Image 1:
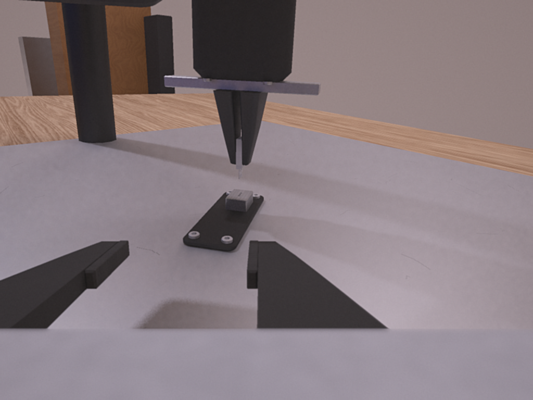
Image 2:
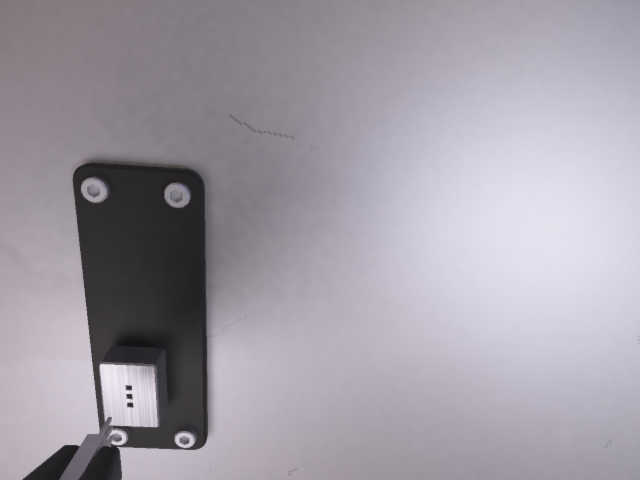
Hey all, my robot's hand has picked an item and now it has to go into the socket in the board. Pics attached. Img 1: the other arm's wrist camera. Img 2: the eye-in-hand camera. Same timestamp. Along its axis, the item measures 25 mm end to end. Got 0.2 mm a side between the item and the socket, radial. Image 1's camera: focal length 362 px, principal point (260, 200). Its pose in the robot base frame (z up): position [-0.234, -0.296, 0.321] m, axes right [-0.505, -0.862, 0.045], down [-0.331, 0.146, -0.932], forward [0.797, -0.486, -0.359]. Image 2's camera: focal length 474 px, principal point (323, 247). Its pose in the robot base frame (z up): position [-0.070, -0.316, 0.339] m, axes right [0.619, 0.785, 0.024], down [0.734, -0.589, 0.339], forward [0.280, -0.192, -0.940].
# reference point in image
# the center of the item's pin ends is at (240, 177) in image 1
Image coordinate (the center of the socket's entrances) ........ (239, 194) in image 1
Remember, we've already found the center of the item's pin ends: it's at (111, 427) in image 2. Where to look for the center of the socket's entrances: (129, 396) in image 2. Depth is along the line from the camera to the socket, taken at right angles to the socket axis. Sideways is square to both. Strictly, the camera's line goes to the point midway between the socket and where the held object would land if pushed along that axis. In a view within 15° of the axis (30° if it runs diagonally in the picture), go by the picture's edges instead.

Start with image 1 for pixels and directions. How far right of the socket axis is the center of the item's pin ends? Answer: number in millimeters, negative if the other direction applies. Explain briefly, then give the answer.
Tip at (240, 177), socket at (239, 194)
Gap along the axis ≈ 11.3 mm
Pushed straight in, it lands at (239, 194)
Its miss has a component of 0.1 px left
Scale that way ≈ 1.56 px/mm
Offset = 0.1 / 1.56 = 0.1 mm
Final answer: -0.1

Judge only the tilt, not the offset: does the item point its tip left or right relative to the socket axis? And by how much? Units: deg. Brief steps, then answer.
Tip at (240, 177)
20 mm back along its center line: (240, 146)
If it were straight, that would be at (241, 146)
The difference has a component of 0.2 px left
At about 1.64 px/mm, that's 0.2 / 1.64 = 0.1 mm
Its back end leans asin(0.1 / 20) = 0° that way
Final answer: 0°
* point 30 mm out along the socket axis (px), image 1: (241, 148)
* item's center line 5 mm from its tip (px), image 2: (101, 444)
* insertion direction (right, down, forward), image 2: [-0.02, -0.34, 0.94]
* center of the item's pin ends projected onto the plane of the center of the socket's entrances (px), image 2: (129, 395)
